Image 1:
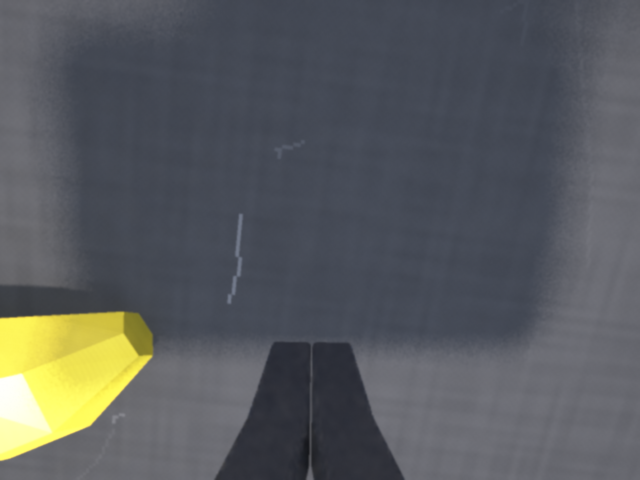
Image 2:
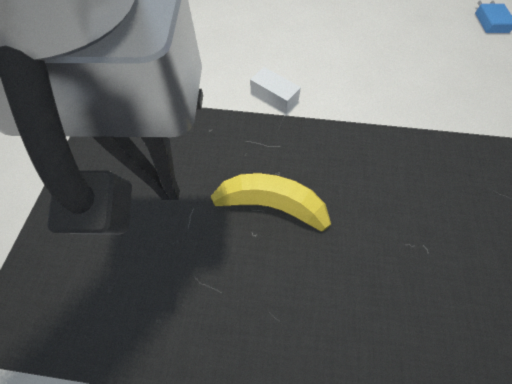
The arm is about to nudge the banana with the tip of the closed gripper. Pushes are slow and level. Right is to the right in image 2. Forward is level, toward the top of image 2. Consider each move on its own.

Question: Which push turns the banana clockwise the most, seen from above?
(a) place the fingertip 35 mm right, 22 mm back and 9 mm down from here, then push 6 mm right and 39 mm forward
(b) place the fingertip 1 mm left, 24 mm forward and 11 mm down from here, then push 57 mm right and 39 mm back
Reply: (a)

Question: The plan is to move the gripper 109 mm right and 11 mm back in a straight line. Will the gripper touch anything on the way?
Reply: Yes.

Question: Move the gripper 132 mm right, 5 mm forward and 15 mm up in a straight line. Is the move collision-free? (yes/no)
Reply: no

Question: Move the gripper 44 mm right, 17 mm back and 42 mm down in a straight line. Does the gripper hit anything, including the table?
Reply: Yes
